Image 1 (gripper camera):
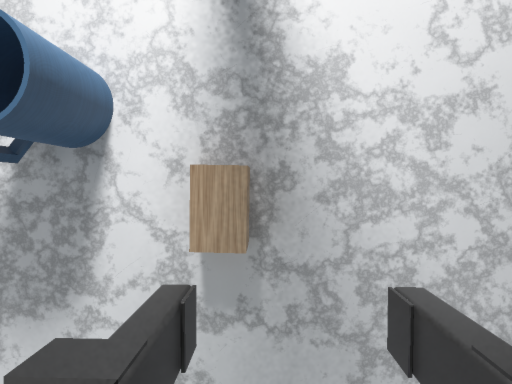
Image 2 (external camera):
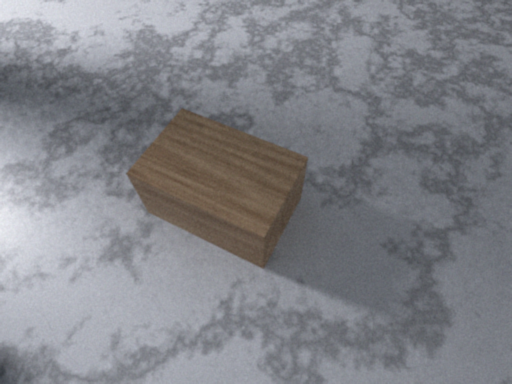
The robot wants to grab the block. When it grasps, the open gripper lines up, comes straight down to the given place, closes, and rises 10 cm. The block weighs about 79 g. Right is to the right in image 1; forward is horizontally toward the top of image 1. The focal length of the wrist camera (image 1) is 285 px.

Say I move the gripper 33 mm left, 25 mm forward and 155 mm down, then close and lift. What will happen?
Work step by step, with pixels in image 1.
Open fingertips: [200, 210] and [277, 210]
Their height above the table: 11 mm
Way in: a finger hits the block at [189, 226].
Answer: A finger hits the block on the way in.
